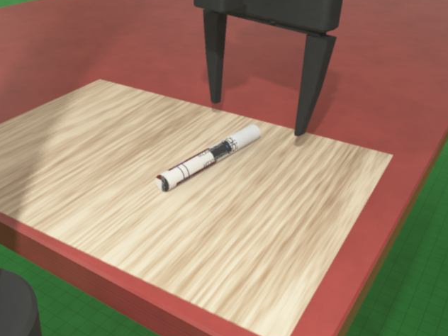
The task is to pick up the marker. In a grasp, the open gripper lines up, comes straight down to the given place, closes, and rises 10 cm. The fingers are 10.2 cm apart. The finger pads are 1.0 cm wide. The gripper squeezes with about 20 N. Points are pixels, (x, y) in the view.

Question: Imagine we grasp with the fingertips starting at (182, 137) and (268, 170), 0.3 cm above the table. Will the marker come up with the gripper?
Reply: Yes
